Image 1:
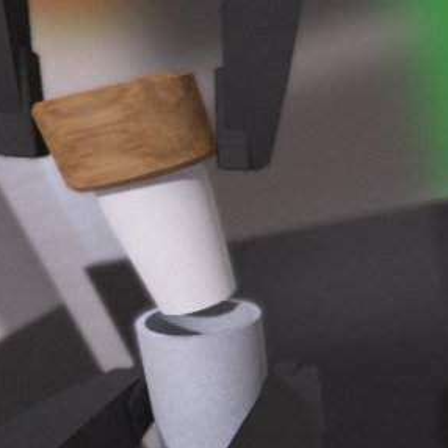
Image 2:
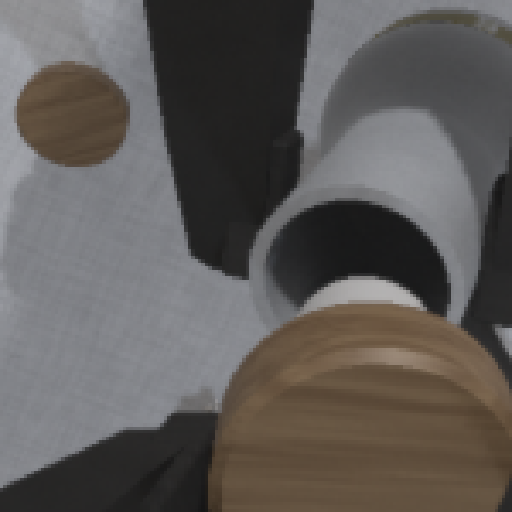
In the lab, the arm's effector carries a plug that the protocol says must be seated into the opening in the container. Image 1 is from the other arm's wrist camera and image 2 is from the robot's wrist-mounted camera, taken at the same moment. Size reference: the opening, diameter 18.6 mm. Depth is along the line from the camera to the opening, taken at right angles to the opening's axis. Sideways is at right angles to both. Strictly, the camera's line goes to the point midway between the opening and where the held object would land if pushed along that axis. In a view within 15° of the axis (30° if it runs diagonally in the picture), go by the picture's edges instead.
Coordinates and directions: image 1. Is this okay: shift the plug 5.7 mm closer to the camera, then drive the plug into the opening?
Not yet. Swing the plug's tail end 12° right, pivoting on its tip. Then make that move, and guide it straight in.
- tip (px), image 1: [199, 298]
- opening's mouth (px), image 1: [199, 316]
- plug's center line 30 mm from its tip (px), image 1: [131, 132]
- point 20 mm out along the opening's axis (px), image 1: [181, 204]
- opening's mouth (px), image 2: [358, 285]
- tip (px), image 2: [365, 342]
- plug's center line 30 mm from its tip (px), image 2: [374, 459]
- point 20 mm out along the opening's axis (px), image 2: [313, 357]
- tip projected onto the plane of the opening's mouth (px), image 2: [368, 336]
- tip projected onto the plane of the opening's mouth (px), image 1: [200, 306]
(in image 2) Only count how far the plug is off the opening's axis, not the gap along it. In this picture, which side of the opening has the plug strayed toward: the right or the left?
It has strayed toward the right.
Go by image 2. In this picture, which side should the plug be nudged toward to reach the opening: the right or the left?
It should be nudged toward the left.
